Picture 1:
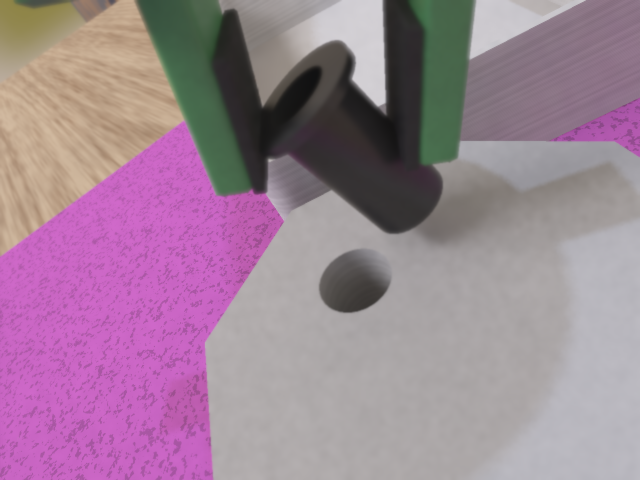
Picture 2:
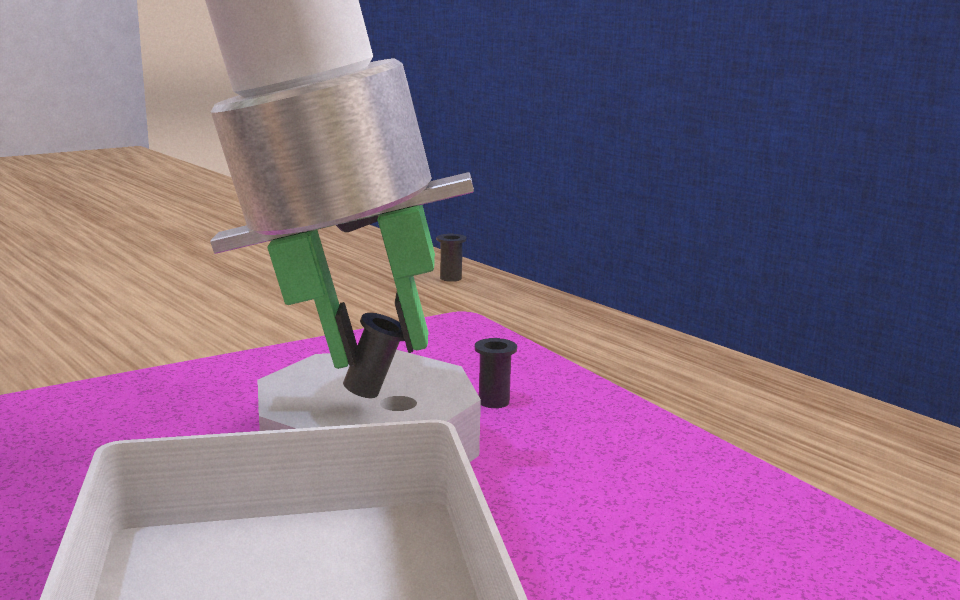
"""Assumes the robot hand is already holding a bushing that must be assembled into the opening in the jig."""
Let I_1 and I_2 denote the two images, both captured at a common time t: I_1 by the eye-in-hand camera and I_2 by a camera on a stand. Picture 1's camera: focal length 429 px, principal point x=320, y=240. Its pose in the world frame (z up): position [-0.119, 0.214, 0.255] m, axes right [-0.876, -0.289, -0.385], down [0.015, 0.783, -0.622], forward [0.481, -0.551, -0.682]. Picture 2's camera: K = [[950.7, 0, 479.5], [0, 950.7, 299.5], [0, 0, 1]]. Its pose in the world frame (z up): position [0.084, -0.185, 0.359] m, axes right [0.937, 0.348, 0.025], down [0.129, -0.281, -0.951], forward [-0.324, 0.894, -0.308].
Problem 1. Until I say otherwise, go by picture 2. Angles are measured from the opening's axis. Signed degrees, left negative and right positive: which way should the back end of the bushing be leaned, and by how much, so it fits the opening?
-21°
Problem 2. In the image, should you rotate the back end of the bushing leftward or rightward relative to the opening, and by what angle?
Leftward, 21°
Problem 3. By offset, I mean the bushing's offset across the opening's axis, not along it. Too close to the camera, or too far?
Too close.
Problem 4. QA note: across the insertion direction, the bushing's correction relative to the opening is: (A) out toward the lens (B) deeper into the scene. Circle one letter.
B
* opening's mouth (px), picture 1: x=354, y=279
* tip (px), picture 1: x=407, y=199
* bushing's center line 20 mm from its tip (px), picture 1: x=342, y=138
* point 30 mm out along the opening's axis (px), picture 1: x=295, y=178
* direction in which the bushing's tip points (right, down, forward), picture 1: [0.68, 0.48, 0.55]
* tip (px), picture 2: x=360, y=388
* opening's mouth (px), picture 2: x=398, y=403
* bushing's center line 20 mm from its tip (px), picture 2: x=376, y=348
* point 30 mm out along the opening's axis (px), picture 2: x=398, y=340
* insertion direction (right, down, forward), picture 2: [-0.02, 0.95, 0.31]
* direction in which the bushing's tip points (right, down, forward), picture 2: [-0.38, 0.88, 0.28]
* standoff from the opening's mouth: 10.3 mm
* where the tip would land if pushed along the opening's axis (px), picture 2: x=361, y=410
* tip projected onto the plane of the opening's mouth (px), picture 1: x=418, y=231
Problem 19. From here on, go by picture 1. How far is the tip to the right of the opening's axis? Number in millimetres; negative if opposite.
16.8
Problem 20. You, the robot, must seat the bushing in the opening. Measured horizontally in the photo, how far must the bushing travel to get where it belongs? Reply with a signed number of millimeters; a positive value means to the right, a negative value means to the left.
-16.8 mm
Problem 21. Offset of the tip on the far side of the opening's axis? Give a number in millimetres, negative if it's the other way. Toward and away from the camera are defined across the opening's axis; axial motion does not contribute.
4.9
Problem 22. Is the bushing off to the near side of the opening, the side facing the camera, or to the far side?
far
